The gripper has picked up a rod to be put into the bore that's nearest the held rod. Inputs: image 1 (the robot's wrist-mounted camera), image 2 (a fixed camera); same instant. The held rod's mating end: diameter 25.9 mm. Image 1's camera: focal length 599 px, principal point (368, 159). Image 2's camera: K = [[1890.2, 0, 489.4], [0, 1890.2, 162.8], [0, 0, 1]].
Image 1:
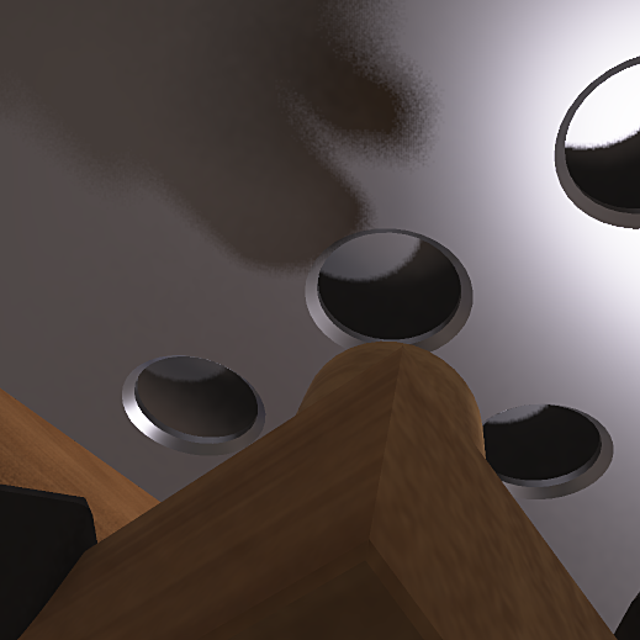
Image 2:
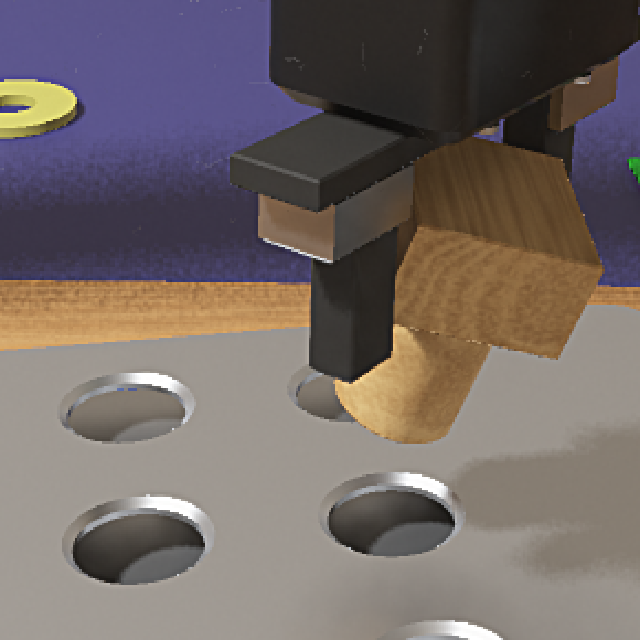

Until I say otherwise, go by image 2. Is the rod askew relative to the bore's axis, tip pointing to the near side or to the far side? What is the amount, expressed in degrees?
far side, 6 deg
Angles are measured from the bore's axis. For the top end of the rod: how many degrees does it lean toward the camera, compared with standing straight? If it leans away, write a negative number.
+6°
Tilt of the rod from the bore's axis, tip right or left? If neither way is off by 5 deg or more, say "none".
left
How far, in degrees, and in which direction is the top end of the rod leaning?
20° to the right
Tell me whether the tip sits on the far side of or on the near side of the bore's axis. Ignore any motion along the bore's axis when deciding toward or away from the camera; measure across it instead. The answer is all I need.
near side
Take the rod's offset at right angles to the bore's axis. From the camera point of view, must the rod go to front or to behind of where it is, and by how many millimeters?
To behind, 1 mm
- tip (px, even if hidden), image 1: (391, 422)
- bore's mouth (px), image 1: (388, 298)
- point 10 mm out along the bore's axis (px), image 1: (386, 337)
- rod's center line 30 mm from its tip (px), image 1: (361, 595)
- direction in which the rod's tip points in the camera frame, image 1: [0.13, -0.12, 0.98]
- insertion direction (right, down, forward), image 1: [0.06, -0.47, 0.88]
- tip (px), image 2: (391, 405)
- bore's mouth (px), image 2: (391, 513)
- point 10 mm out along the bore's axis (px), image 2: (392, 473)
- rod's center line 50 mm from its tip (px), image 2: (484, 212)
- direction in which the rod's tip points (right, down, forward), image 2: [-0.38, 0.80, 0.45]
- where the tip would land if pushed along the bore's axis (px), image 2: (390, 517)
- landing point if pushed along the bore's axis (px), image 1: (395, 296)
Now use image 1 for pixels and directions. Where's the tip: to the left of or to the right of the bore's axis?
right
